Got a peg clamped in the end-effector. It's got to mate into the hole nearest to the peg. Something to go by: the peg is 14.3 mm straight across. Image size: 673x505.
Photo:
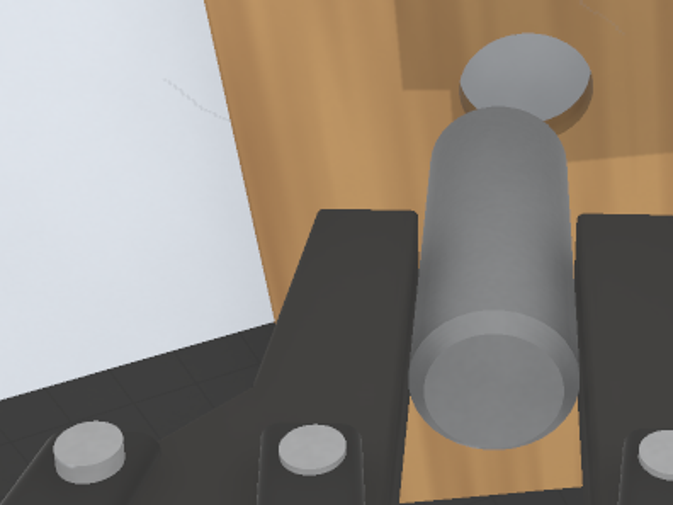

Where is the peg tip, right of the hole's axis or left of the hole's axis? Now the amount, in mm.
left, 3.5 mm
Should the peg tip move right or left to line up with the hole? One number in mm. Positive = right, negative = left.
3.5
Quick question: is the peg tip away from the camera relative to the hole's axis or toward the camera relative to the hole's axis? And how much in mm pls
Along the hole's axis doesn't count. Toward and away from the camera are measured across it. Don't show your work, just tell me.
away, 2.0 mm
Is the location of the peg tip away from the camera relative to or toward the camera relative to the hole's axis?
away
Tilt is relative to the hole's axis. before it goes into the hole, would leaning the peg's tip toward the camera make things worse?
no
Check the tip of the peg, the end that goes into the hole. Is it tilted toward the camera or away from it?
Away from it
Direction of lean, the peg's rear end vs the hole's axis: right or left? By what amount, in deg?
left, 2°
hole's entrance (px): [526, 89]
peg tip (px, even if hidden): [498, 160]
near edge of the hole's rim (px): [522, 33]
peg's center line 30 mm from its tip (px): [495, 331]
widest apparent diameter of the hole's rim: 134 px
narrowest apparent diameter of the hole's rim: 108 px
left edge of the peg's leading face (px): [444, 163]
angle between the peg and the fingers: 0°
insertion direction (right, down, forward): [-0.06, -0.53, 0.84]
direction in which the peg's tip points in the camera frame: [-0.01, -0.40, 0.92]
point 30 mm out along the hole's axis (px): [543, 276]
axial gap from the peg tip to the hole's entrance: 9.6 mm
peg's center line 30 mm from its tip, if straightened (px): [511, 370]
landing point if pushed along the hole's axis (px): [495, 106]
